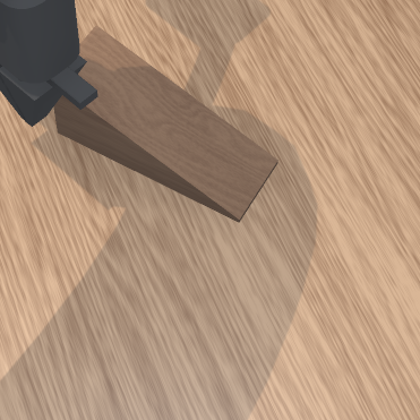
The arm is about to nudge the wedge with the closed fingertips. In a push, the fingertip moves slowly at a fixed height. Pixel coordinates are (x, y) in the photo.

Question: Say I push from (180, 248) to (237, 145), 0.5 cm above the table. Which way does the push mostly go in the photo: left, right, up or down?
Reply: up

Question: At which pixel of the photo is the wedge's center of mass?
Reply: (140, 118)

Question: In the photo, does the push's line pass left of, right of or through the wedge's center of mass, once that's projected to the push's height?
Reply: Right of it

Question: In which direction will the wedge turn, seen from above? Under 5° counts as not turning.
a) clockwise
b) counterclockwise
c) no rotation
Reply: b
